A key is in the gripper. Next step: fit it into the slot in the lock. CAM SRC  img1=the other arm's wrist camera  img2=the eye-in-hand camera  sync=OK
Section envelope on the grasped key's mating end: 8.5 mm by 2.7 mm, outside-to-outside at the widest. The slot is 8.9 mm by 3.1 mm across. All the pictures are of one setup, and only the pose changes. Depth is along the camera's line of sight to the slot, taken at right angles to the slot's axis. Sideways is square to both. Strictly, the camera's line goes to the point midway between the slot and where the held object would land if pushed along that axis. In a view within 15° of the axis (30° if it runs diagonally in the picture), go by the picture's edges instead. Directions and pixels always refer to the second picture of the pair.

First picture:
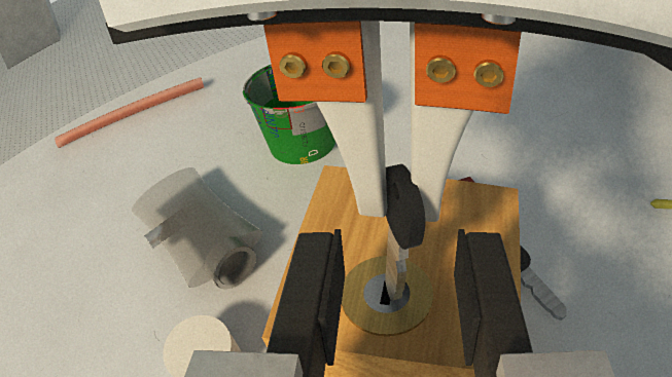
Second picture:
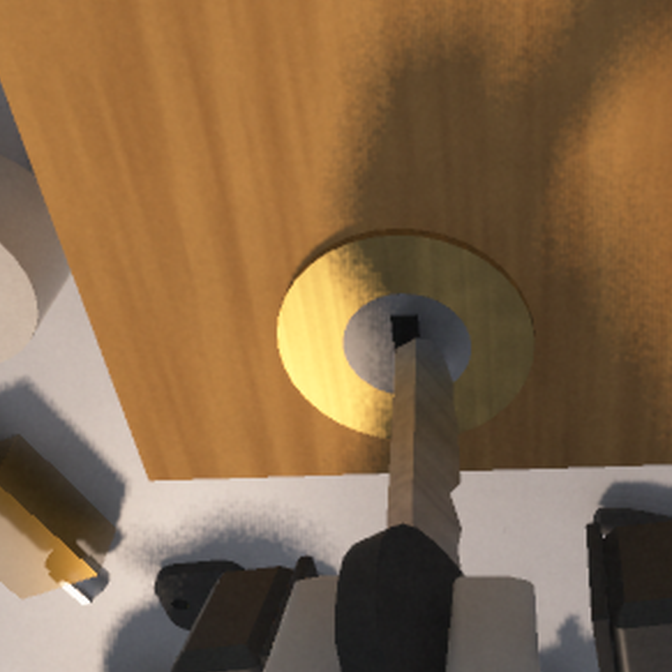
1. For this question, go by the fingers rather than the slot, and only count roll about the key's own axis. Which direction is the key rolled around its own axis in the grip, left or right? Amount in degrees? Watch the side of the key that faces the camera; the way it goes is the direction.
left, 29°
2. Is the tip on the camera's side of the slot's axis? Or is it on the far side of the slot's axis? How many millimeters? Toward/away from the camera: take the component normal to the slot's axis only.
far side, 0.4 mm
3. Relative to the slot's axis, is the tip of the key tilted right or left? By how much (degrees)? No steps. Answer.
left, 2°
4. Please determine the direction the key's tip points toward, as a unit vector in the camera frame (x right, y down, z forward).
[-0.08, -0.64, 0.77]

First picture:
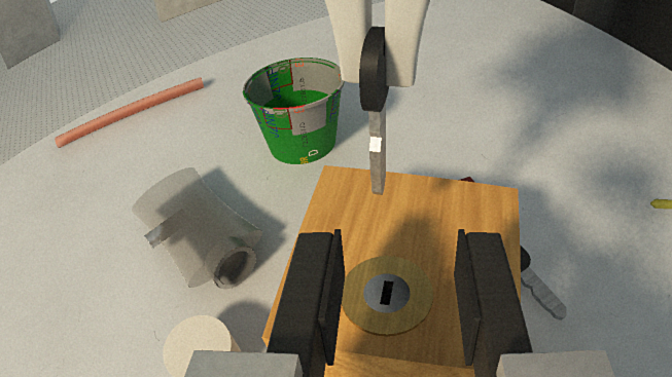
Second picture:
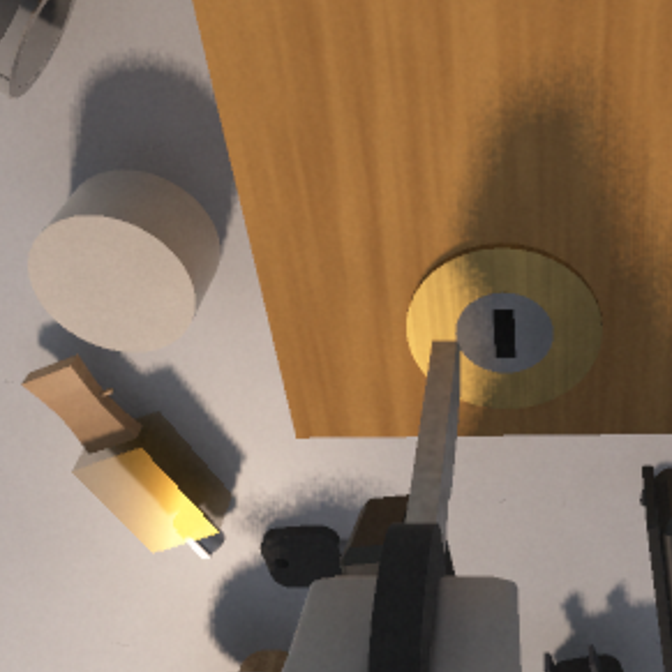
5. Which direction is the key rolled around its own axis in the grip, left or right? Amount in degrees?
0°
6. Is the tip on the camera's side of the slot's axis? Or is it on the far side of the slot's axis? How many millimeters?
camera's side, 15.7 mm
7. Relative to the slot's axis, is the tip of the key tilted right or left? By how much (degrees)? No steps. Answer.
0°
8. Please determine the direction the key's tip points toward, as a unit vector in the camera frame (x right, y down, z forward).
[0.00, -0.63, 0.77]

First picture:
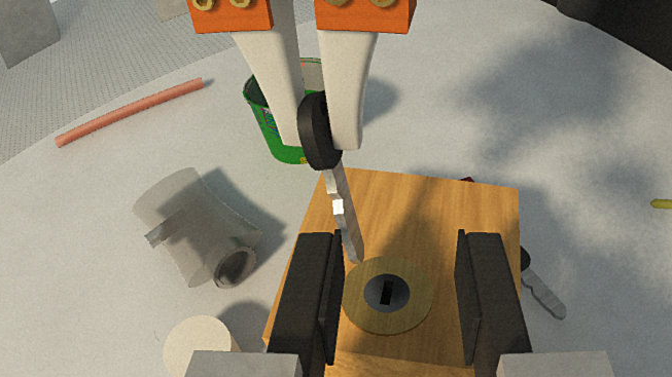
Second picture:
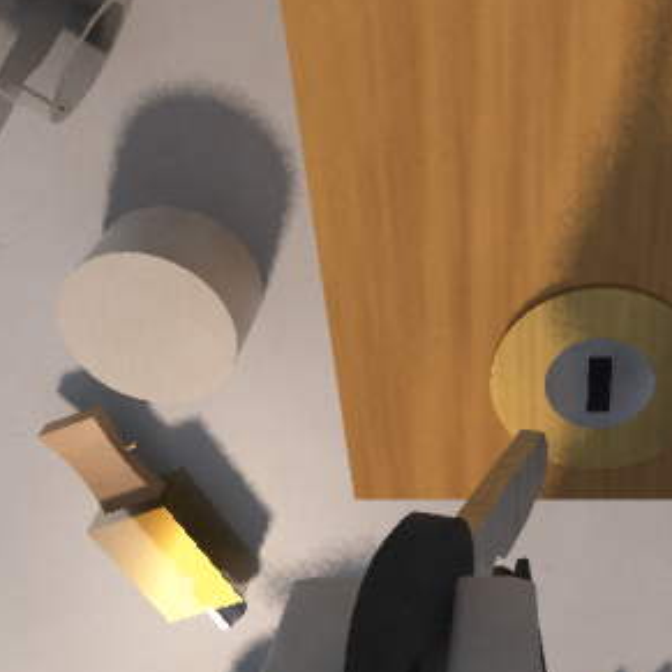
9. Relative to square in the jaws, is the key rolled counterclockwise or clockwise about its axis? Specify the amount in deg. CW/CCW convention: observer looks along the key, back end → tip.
clockwise, 2°
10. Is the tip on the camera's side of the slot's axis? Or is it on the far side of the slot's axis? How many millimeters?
camera's side, 0.5 mm
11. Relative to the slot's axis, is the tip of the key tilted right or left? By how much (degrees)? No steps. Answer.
right, 13°
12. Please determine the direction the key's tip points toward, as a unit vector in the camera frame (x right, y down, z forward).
[0.25, -0.31, 0.92]

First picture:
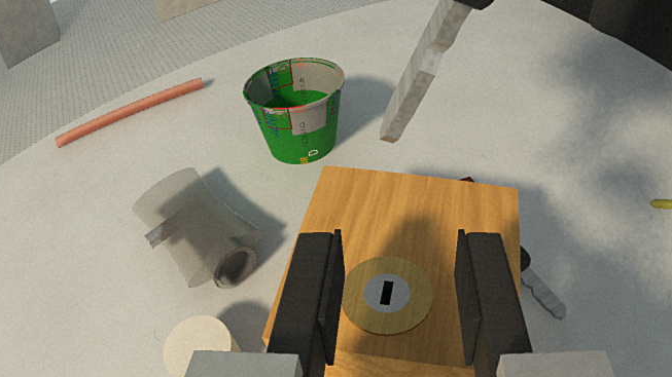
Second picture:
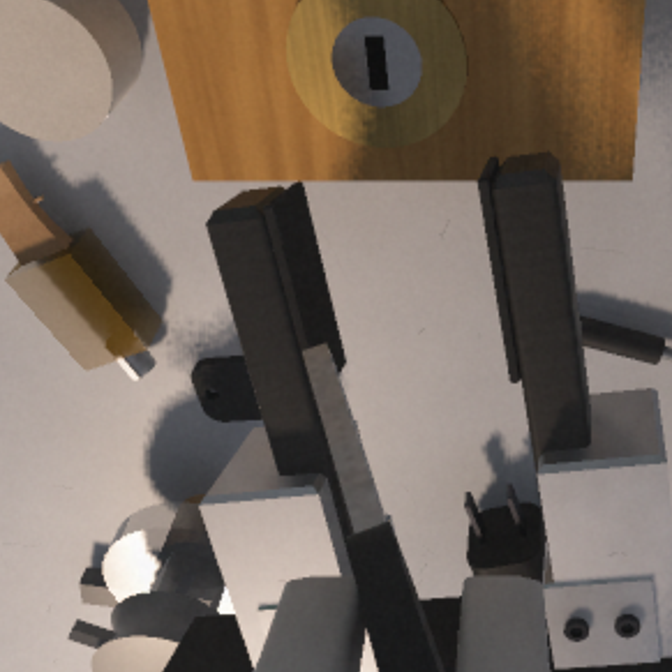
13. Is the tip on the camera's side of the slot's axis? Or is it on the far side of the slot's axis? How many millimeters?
far side, 7.9 mm
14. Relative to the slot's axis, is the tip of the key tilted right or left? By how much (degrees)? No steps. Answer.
left, 19°
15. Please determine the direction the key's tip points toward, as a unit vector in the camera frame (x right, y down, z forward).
[-0.35, -0.61, 0.71]

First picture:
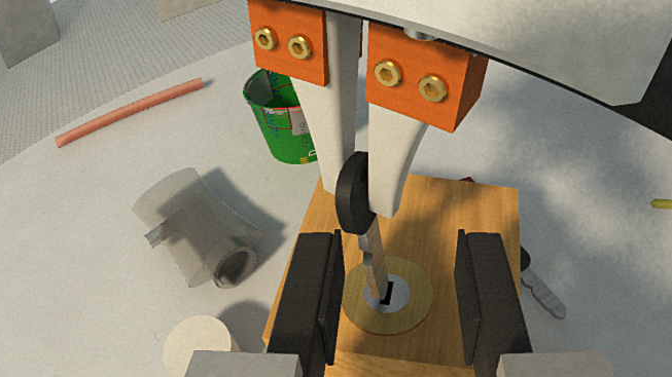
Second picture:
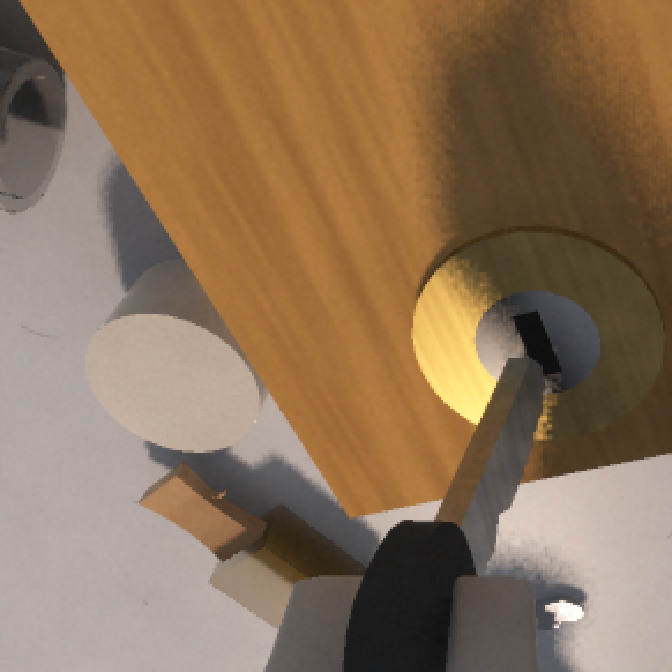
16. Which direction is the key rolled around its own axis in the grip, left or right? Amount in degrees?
left, 9°
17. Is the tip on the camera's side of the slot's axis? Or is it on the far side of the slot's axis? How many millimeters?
far side, 2.9 mm
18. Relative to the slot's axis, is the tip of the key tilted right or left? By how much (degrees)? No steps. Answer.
right, 9°
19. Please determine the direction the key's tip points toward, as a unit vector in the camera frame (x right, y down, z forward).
[0.22, -0.57, 0.79]
